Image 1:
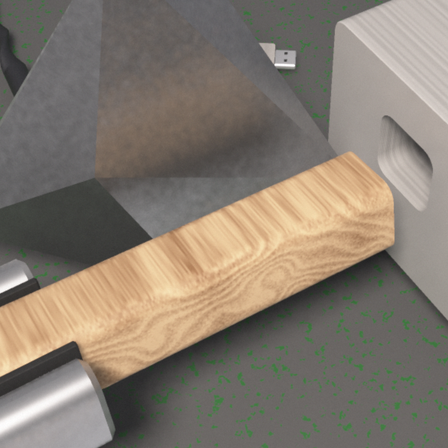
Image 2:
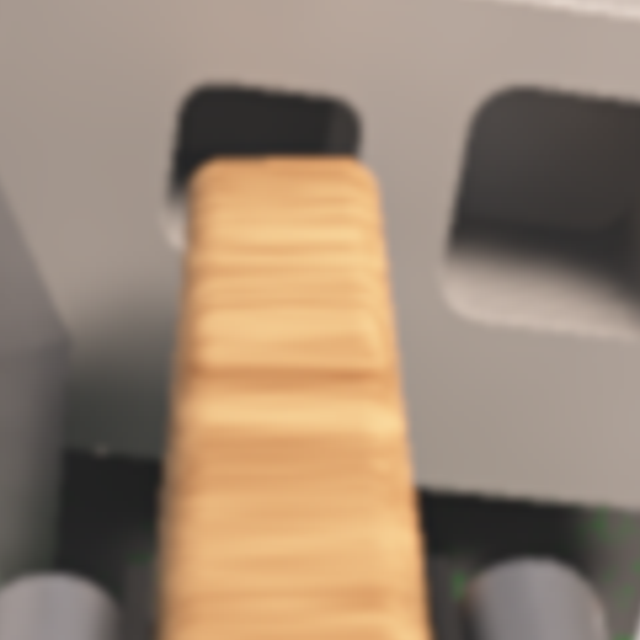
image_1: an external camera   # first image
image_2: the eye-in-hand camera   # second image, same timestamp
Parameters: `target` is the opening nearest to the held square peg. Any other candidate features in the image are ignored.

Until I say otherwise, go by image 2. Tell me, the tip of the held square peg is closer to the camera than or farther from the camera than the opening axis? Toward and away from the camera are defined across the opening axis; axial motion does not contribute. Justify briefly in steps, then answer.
Image 2: tip at (283, 248), opening at (262, 175)
Image 1: tip at (370, 198), opening at (404, 163)
Let g be the gap along the axis, d the offset away from image 2's camera, and s the offset to the right in image 2
s ≈ 1.6 mm
In image 2 it looks 7.8 mm out along the axis: 0.37 g + 0.93 d - 0.01 s = 7.8
In image 1 it looks 10.9 mm out along the axis: 0.88 g + 0.31 d - 0.35 s = 10.9
Solving: g = 11.7 mm, d = 3.7 mm
Answer: farther
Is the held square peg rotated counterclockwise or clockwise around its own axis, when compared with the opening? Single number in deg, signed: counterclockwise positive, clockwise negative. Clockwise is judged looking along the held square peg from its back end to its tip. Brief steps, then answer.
Across its tip, its midline runs from (189, 250) to (377, 246)
Matched to the opening, that would run from (190, 236) to (376, 260)
So it's rolled about 10° counterclockwise
Answer: +10
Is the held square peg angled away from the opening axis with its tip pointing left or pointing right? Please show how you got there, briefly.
Tip at (283, 248)
50 mm back along its center line: (288, 486)
If it were straight, that would be at (306, 480)
The difference has a component of 19.0 px left
At about 11.74 px/mm, that's 19.0 / 11.74 = 1.6 mm
Its back end leans asin(1.6 / 50) = 2° that way, so its tip points right
Answer: right
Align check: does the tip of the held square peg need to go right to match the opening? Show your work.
Tip at (283, 248), opening at (262, 175)
Gap along the axis ≈ 11.5 mm
Pushed straight in, it lands at (279, 207)
Its miss has a component of 14.2 px right
Scale that way ≈ 9.13 px/mm
Offset = 14.2 / 9.13 = 1.6 mm
Answer: no
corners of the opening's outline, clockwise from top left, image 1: (382, 108), (434, 161), (425, 218), (376, 166)
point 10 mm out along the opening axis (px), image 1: (370, 180)
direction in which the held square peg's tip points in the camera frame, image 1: [0.84, -0.38, 0.37]
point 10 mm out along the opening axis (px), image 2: (265, 210)
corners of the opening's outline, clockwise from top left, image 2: (182, 76), (369, 99), (340, 270), (158, 249)
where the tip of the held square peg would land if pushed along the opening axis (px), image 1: (408, 179)
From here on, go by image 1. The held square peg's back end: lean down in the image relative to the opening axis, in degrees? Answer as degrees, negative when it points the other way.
-1
